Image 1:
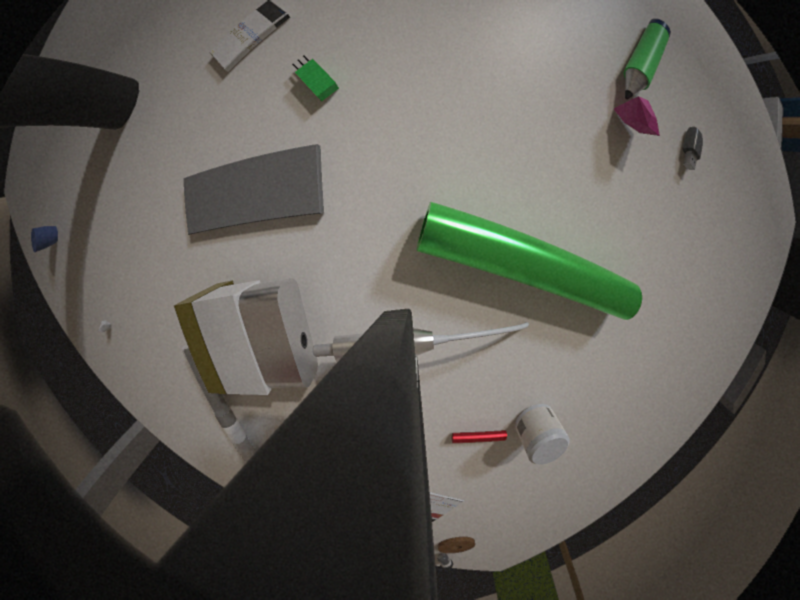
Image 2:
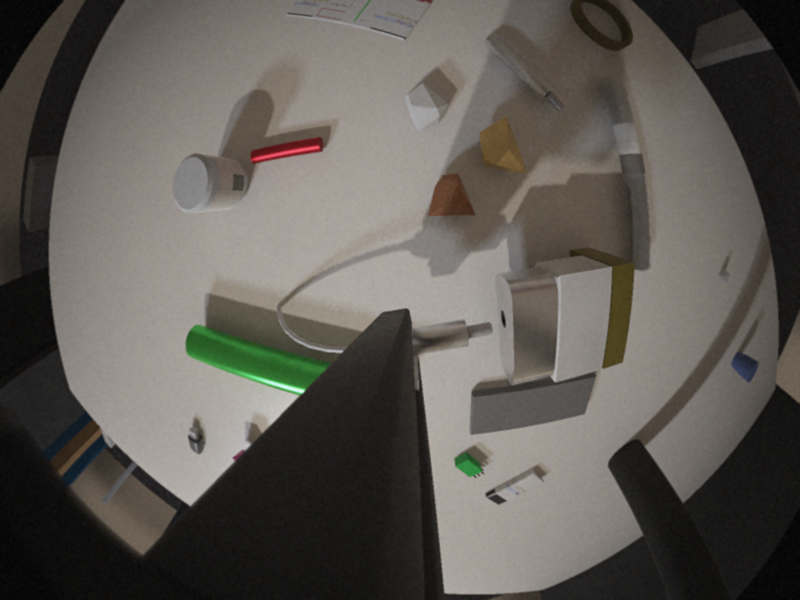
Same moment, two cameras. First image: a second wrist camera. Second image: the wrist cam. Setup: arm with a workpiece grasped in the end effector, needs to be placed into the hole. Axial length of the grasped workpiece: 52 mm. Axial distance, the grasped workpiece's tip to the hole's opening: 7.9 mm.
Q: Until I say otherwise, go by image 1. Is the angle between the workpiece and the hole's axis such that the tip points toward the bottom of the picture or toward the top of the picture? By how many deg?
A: 0°
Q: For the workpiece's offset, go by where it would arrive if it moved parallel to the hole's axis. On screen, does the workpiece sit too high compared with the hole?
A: No
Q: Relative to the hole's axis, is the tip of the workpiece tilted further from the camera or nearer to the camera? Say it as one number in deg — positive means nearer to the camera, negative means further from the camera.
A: -1
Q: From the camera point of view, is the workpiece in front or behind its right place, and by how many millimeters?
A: In front, 7.7 mm
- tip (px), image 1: (314, 350)
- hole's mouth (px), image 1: (304, 340)
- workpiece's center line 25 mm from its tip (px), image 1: (368, 346)
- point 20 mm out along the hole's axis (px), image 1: (343, 336)
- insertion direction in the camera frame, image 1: [-0.99, 0.12, 0.06]
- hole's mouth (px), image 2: (503, 319)
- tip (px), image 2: (491, 327)
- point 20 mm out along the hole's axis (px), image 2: (460, 326)
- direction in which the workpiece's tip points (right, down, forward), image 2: [0.98, -0.17, -0.10]
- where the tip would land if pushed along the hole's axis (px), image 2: (509, 324)
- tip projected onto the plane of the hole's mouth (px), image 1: (298, 352)
